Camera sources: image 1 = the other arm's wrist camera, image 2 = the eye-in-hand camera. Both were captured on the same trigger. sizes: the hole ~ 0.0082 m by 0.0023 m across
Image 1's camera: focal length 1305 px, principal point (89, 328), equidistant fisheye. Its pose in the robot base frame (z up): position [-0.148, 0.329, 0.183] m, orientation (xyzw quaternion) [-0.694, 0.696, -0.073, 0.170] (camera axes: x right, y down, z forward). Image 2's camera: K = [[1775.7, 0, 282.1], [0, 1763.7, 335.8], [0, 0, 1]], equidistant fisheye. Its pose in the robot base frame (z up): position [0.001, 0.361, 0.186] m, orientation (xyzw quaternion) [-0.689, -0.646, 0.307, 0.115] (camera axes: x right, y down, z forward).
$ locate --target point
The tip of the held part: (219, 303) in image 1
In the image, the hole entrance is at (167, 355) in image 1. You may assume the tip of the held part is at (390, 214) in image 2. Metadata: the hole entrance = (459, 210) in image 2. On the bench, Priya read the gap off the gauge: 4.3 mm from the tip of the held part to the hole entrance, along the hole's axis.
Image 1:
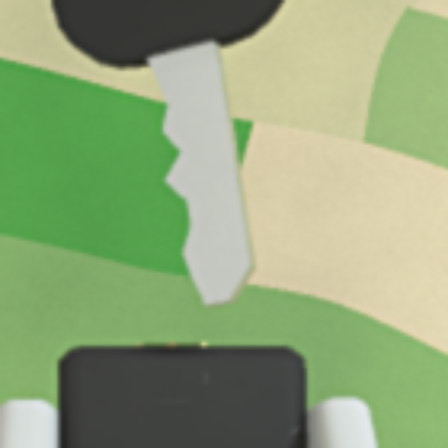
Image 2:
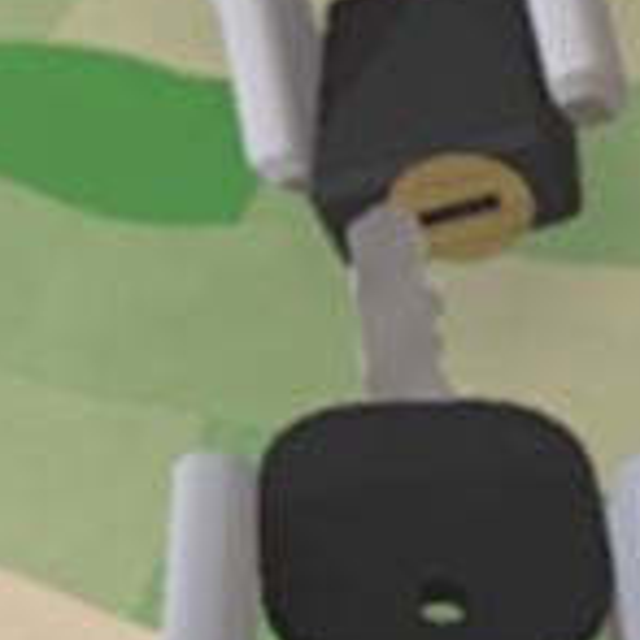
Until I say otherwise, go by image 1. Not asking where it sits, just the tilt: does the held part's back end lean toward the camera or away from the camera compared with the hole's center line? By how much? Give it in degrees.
2.9° toward
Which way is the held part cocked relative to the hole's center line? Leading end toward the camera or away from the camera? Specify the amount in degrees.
2.9° away
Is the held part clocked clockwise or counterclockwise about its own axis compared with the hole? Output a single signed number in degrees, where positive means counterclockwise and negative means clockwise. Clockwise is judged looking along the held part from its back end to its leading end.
-22.7
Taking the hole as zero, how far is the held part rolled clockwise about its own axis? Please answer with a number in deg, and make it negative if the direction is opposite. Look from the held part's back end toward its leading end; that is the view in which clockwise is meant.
22.7
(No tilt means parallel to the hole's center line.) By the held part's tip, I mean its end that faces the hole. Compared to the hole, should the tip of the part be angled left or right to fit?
Left.
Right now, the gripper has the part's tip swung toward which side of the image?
Right
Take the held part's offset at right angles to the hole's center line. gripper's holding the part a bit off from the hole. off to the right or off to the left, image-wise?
to the right
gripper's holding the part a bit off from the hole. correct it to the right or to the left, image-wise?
to the left
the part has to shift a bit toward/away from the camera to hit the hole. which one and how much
away, 5.0 mm
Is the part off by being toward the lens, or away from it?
Toward the lens, 5.0 mm.
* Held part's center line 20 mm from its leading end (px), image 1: (191, 113)
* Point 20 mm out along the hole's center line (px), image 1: (165, 169)
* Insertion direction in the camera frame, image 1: [0.00, 0.98, -0.19]
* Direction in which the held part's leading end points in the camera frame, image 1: [0.13, 0.98, -0.15]
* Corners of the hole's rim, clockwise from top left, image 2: (415, 212), (496, 191), (504, 208), (423, 229)
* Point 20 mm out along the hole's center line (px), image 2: (460, 363)
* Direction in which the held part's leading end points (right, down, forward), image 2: [-0.04, -0.66, 0.75]
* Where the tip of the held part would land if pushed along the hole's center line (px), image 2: (391, 183)
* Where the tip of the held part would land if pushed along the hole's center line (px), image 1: (220, 346)
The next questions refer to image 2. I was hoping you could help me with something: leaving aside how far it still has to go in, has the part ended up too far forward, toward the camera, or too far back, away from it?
forward
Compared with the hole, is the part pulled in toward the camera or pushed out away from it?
Pulled in
